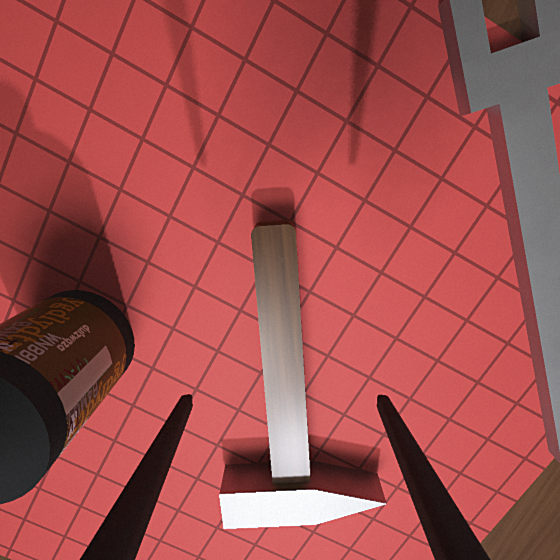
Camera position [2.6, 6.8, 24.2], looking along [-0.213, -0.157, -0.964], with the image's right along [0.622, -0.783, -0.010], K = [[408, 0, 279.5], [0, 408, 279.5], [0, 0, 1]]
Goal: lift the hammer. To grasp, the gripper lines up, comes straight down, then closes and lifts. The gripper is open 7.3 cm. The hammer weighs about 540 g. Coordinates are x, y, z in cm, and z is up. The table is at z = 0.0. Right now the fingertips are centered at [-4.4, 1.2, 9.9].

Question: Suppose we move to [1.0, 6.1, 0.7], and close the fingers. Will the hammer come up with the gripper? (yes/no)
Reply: no
